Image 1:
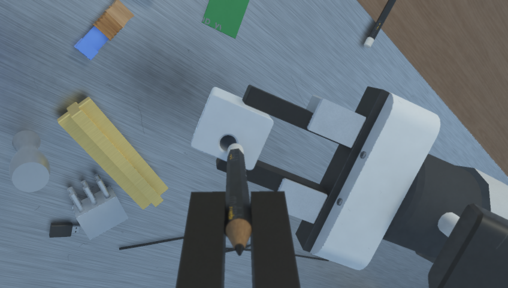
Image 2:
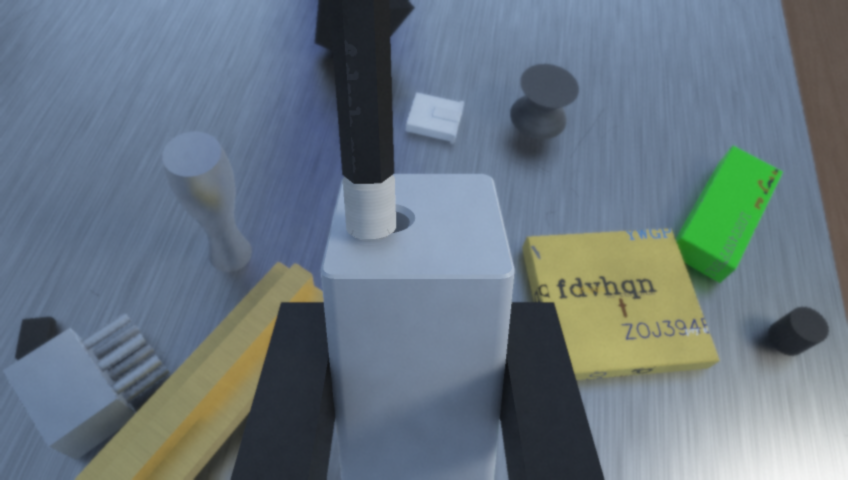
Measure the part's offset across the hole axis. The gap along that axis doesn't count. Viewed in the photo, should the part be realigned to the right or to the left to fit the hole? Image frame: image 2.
Right
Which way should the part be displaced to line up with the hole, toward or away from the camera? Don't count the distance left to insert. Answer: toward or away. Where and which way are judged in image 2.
away
